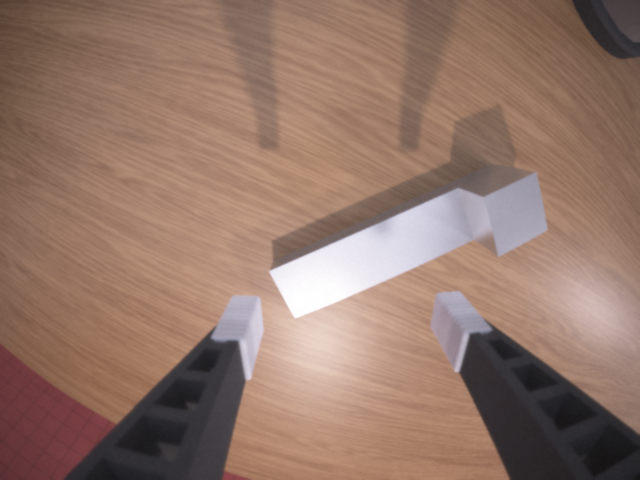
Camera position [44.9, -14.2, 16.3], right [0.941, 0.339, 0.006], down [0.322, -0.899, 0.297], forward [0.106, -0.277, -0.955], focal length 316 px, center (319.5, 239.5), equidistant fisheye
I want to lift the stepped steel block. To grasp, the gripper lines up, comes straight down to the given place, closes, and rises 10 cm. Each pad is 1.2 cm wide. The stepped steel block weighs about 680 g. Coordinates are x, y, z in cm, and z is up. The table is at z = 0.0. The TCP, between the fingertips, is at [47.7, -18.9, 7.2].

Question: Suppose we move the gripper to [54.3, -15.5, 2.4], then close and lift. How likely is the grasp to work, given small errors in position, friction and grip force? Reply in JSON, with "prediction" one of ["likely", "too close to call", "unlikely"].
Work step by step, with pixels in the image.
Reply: Open fingertips: [431, 243] and [526, 242]
Their height above the table: 2.4 cm
Way in: clear.
The fingers overlap it by 1.8 cm from their tips.
They meet a corner or a slope.
That's too steep for friction to hold.
Answer: {"prediction": "unlikely"}

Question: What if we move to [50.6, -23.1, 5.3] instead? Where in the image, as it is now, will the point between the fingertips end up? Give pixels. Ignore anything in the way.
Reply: [368, 382]

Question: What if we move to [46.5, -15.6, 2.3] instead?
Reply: [342, 186]
